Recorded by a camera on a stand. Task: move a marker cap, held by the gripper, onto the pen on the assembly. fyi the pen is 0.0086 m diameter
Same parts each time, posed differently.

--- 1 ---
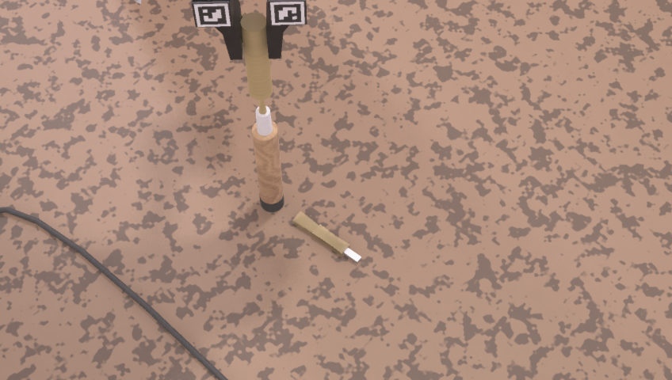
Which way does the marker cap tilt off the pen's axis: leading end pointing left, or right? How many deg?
0°
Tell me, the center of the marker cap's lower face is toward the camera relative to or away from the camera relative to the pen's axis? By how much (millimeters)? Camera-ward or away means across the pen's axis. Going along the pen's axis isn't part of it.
0 mm
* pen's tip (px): x=261, y=98
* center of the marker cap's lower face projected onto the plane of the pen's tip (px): x=261, y=98

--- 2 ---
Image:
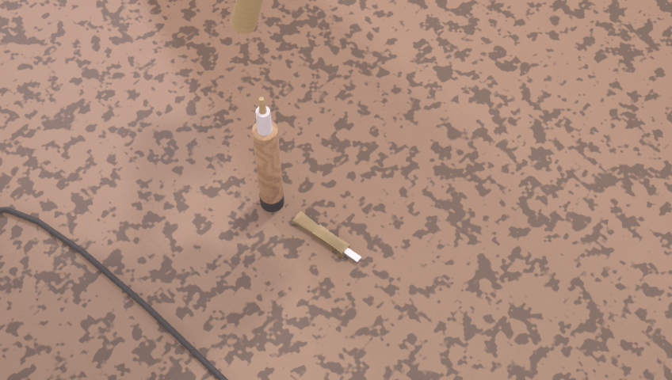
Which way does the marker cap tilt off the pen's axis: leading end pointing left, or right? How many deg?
left, 15°
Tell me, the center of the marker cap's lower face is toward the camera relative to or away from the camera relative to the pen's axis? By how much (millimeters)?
away, 6 mm
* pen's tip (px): x=261, y=98
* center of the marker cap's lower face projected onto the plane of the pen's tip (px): x=250, y=91

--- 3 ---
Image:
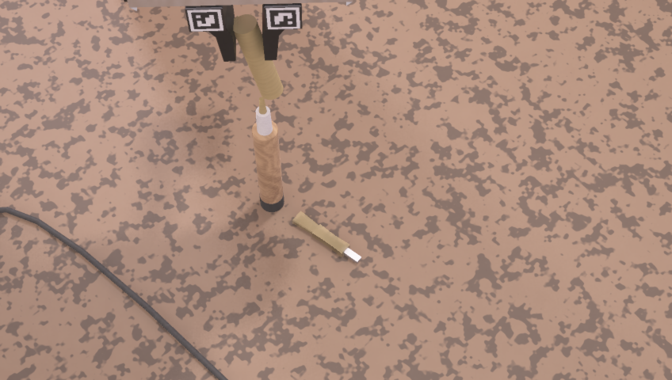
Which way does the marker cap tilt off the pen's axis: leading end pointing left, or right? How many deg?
right, 11°
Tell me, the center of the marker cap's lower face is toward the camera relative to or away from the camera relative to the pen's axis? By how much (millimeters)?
away, 4 mm
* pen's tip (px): x=261, y=98
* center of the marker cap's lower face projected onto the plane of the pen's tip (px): x=272, y=92

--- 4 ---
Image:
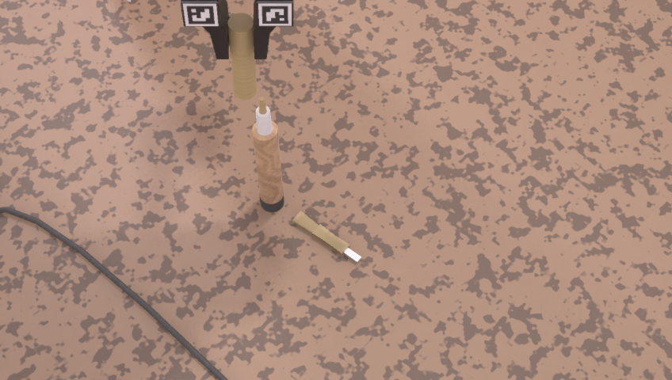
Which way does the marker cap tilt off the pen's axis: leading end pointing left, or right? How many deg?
left, 2°
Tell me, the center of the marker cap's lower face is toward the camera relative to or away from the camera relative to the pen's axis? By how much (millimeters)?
away, 6 mm
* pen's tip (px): x=261, y=98
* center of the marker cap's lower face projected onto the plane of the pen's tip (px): x=245, y=92

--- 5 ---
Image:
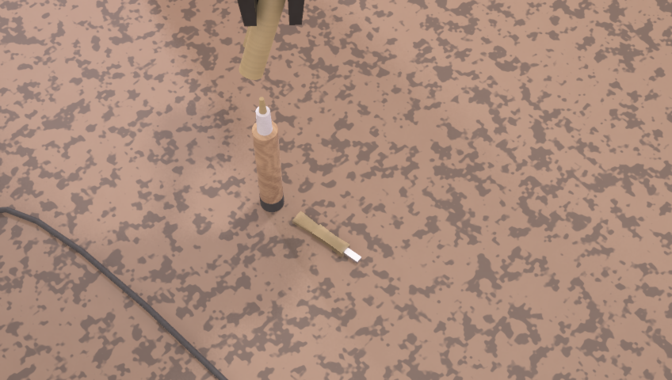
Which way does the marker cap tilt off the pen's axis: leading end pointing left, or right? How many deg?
left, 19°
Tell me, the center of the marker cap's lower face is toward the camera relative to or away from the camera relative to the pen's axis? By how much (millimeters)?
toward, 2 mm
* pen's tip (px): x=261, y=98
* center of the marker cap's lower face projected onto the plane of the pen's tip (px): x=254, y=102

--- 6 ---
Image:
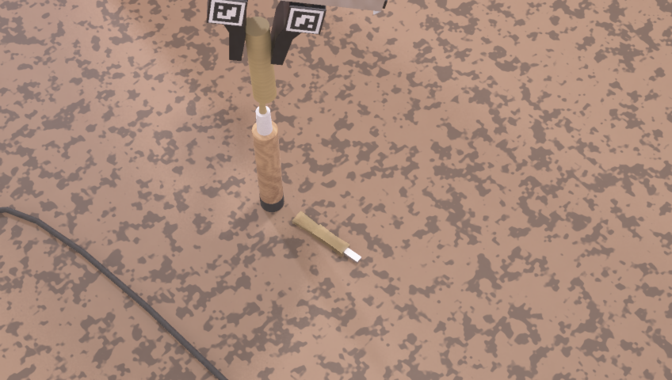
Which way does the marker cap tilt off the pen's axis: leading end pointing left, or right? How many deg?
right, 1°
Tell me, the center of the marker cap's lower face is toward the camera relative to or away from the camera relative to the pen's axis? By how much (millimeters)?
toward, 1 mm
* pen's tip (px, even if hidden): x=261, y=98
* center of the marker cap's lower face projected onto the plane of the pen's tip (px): x=265, y=99

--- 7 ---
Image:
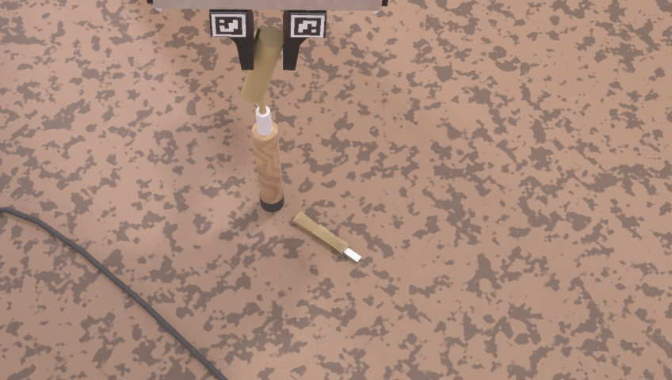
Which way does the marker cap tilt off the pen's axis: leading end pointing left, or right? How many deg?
left, 13°
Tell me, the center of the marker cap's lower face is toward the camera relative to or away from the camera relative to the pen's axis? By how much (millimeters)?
away, 1 mm
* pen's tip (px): x=261, y=98
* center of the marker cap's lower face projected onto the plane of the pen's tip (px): x=253, y=97
